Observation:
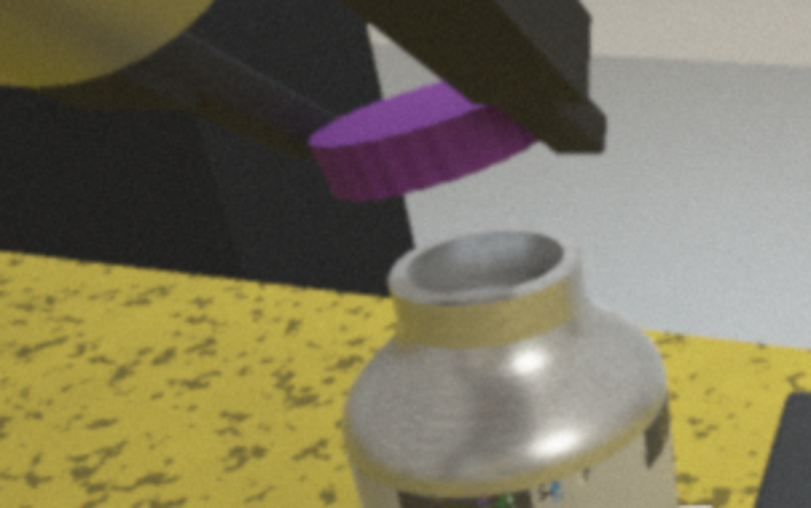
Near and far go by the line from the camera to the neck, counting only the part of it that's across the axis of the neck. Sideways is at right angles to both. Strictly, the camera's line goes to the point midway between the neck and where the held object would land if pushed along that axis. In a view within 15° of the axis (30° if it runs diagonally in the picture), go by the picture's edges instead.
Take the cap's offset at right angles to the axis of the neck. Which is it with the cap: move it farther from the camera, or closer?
Move it farther from the camera, 5 mm.

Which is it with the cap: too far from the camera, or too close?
Too close to the camera, 5 mm.

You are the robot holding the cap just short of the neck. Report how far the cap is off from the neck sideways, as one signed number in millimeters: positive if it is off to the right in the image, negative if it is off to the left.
-5 mm

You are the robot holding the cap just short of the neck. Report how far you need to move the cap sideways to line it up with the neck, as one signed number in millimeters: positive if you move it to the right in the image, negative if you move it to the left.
+5 mm

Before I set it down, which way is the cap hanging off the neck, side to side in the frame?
Left

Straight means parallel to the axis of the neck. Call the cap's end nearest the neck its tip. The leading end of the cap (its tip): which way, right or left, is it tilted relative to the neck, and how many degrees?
Right, 11°

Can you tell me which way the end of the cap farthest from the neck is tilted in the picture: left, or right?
Left

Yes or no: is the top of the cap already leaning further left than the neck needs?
yes
